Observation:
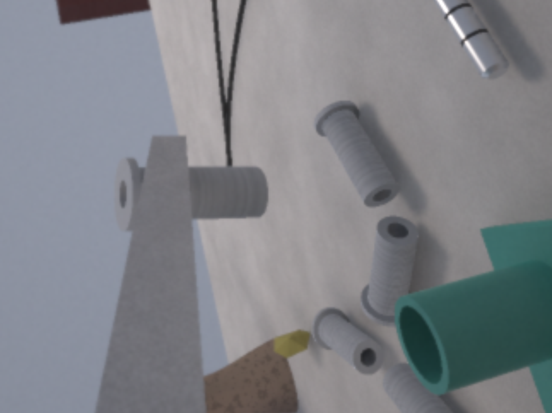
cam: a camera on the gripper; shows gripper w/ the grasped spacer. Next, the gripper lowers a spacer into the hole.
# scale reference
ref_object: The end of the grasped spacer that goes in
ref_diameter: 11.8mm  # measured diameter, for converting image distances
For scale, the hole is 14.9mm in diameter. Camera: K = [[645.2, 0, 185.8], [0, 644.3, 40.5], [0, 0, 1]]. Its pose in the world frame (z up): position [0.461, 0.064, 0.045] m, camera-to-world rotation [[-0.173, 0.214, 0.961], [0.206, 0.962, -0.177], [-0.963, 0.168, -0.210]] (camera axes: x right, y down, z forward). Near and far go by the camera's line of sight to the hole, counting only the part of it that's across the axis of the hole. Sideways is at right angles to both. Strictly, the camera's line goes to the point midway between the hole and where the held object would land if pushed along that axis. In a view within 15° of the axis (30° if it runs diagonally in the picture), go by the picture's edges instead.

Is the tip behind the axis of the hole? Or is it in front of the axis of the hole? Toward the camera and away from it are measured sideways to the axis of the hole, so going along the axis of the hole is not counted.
Behind
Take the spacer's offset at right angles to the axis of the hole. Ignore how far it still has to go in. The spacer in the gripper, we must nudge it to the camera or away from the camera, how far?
To the camera, 14.3 mm.
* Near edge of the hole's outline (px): [437, 345]
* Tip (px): [256, 192]
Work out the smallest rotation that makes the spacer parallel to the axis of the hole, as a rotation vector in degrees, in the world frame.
[-11, 10, 0]
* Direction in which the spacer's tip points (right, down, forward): [0.94, 0.07, 0.34]
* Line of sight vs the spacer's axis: 64 deg
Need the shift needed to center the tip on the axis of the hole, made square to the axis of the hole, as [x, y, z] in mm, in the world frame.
[-21.6, 34.9, 0.0]
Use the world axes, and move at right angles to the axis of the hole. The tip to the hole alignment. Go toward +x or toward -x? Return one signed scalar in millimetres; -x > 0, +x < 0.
21.6
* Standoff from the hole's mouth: 20.3 mm
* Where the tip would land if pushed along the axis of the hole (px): [335, 173]
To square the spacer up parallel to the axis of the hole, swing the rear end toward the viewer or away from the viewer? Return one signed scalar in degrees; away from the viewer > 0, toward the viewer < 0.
12
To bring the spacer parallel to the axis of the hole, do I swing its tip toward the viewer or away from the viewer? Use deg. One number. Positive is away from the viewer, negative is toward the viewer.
-12
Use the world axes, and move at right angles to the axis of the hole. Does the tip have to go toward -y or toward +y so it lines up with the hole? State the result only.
+y
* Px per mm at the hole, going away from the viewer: 2.3
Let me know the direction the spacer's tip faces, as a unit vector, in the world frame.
[0.18, 0.20, -0.96]
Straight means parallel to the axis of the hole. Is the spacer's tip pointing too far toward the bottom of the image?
Yes
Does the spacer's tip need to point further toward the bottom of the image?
No
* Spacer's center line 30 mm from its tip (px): [135, 193]
